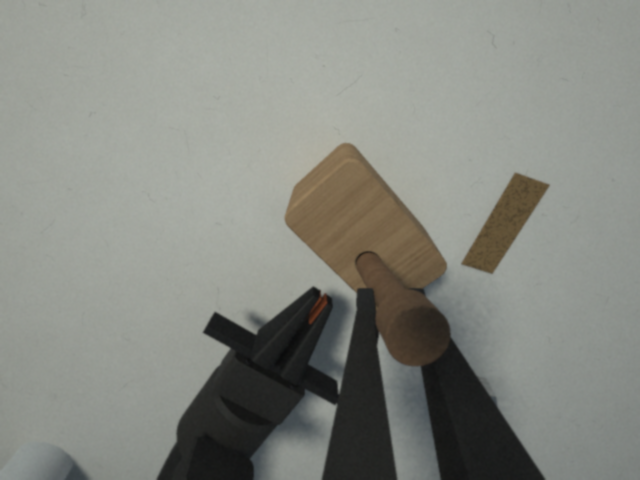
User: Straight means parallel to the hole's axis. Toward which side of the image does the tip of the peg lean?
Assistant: Left
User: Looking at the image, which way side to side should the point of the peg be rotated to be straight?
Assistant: Right
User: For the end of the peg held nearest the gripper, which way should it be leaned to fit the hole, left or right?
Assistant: left
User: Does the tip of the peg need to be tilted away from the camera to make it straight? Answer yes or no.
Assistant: no
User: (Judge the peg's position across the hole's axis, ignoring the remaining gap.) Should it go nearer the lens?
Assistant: No
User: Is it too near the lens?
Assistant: Yes
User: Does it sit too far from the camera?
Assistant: No.
